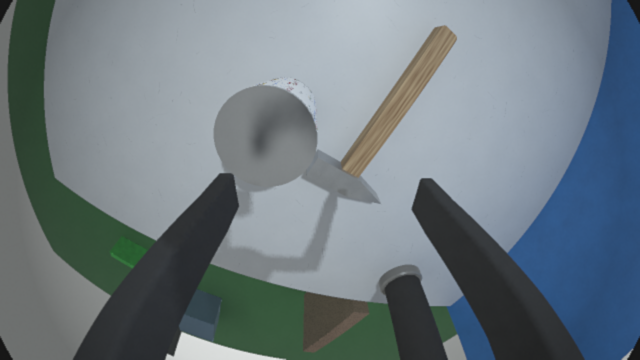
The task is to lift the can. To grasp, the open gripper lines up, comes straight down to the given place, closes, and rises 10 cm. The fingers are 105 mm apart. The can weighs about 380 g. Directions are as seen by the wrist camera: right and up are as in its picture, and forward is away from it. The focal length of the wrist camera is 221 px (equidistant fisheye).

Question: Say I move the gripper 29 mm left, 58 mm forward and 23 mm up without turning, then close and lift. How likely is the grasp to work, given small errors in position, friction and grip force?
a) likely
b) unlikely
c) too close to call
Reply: c

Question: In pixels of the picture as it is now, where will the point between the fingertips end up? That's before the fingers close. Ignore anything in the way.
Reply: (291, 161)

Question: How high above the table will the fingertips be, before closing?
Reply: 86 mm
